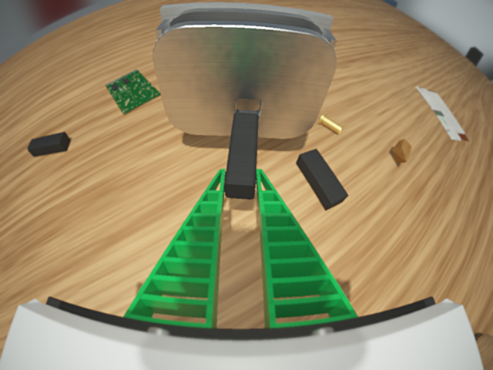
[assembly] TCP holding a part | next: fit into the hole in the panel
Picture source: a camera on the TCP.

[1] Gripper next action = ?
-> Tilt the part's rear end 3 degrees to the right, pivoting on its tip. Roll it 3 degrees clockwise, as seen from its rear end. Shift the part 1.4 mm to the right and 4.5 mm nearer to the camera. Then push it straight in.
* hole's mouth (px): (248, 108)
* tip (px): (245, 121)
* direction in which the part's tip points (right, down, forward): [0.08, -0.86, 0.50]
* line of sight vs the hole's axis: 42 degrees
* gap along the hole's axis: 6.3 mm
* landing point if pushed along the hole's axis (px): (245, 114)
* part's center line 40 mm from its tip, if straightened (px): (245, 181)
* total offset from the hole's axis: 4.8 mm
